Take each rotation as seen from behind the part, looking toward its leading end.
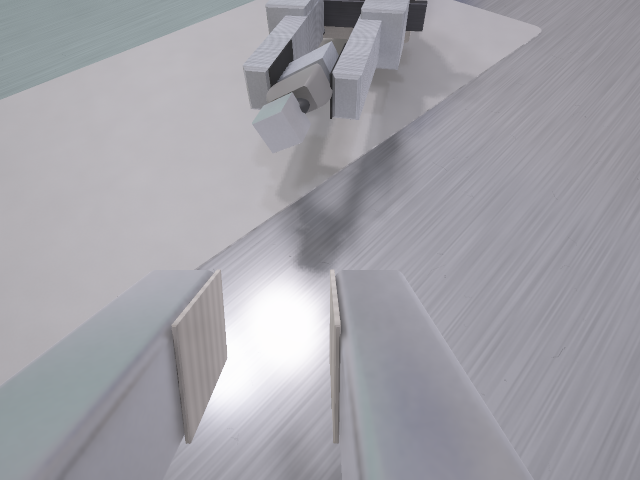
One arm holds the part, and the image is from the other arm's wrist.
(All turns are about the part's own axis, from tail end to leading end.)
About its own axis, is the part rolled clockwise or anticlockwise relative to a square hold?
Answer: Clockwise

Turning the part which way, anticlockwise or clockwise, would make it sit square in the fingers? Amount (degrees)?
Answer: Anticlockwise, 28°
